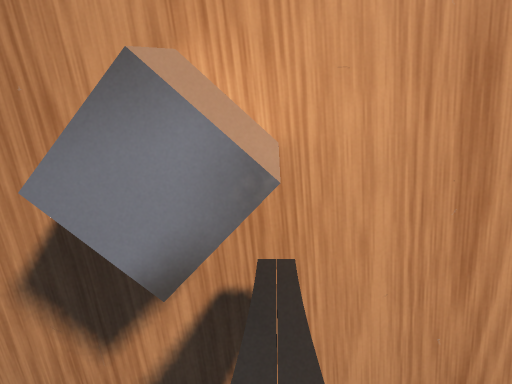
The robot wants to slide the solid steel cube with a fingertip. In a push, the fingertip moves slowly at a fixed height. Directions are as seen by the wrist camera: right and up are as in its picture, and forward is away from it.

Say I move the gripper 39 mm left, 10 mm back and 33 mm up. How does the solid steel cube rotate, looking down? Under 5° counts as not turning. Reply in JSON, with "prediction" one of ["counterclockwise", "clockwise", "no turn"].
{"prediction": "clockwise"}

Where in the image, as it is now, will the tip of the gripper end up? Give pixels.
[140, 164]
